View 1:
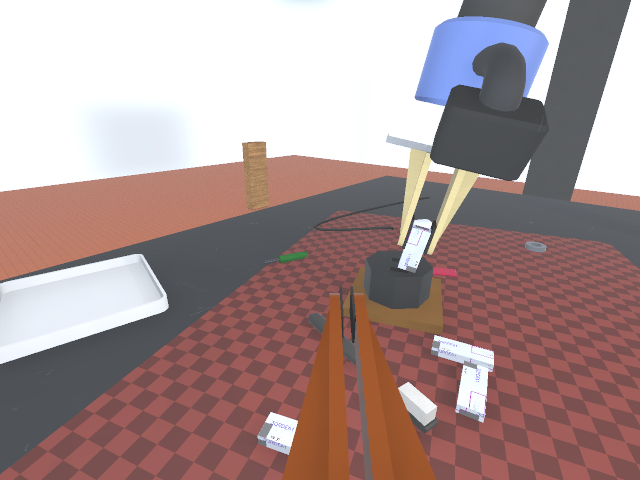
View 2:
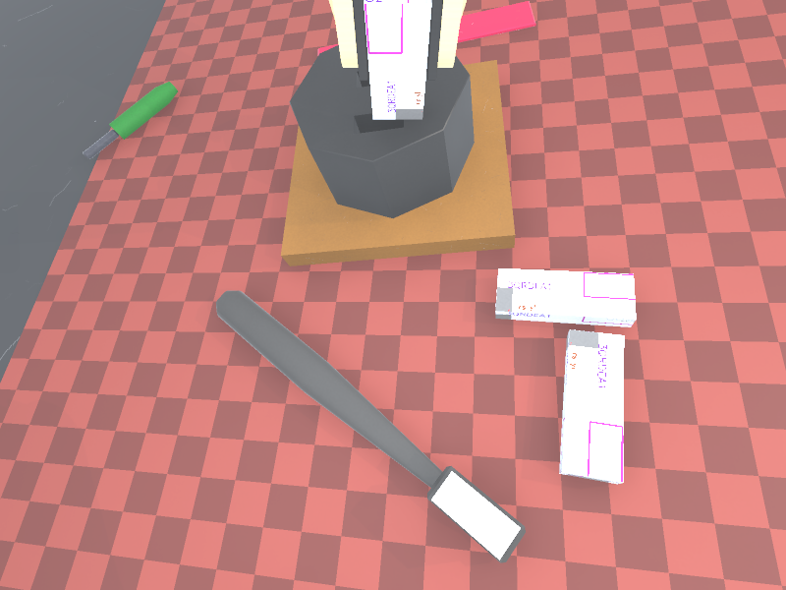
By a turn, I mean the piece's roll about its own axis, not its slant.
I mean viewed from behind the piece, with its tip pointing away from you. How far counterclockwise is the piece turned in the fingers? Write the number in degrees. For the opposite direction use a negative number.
0
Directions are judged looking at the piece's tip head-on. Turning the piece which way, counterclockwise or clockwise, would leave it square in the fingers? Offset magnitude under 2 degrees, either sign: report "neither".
neither
